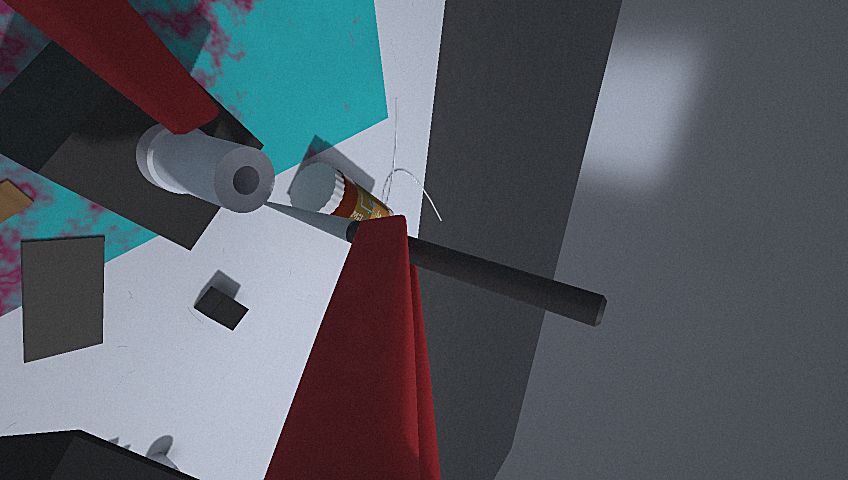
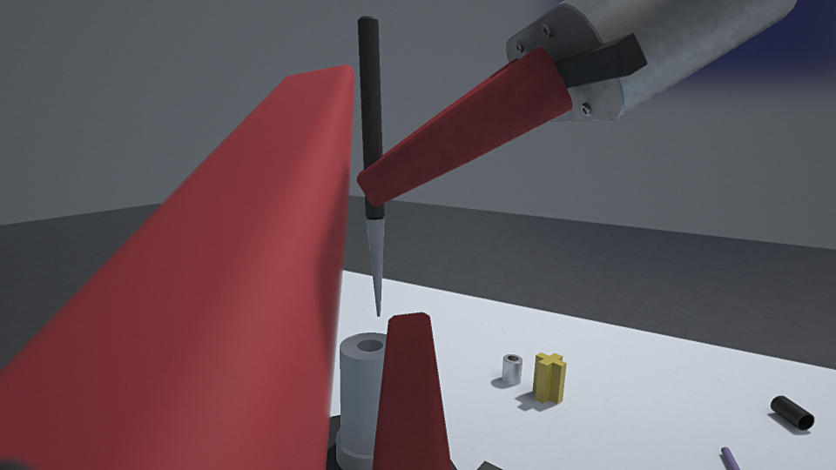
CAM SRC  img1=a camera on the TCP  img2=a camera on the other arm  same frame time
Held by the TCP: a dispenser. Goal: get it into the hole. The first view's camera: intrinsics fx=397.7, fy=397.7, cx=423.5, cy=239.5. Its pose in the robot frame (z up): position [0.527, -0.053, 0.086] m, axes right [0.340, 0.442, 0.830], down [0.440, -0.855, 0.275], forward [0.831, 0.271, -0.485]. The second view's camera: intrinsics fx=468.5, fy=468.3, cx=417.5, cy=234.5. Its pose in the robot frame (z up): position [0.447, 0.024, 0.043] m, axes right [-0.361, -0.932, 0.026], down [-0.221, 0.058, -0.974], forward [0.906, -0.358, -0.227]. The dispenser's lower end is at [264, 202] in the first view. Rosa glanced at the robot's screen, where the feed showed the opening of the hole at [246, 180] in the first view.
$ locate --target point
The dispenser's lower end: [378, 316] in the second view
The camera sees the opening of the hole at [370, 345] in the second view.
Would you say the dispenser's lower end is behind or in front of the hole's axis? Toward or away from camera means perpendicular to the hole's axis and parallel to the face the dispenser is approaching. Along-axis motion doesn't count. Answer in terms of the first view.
behind

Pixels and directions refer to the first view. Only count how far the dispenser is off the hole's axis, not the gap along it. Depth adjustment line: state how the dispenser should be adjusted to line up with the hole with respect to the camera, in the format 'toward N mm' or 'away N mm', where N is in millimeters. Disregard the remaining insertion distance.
toward 2.0 mm

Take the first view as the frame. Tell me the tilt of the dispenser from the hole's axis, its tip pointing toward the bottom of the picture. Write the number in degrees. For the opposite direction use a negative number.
1

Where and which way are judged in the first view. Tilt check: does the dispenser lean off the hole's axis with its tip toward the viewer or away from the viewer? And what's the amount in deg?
toward, 2°
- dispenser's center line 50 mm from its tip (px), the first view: [378, 239]
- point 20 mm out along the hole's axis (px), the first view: [282, 192]
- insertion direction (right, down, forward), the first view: [-0.83, -0.28, 0.48]
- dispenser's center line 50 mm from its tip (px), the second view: [374, 194]
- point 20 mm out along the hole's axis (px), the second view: [370, 298]
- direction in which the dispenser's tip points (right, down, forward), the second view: [0.02, 0.98, 0.21]
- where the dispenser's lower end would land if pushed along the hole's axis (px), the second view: [378, 340]
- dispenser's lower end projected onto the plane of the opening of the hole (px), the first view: [246, 196]

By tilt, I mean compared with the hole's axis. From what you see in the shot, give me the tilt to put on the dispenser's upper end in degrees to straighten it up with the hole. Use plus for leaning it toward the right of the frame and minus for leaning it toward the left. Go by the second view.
2°

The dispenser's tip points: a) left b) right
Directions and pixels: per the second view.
b

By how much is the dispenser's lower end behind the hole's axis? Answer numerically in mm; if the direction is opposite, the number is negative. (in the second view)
4.6

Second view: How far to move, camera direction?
4.6 mm toward the camera.
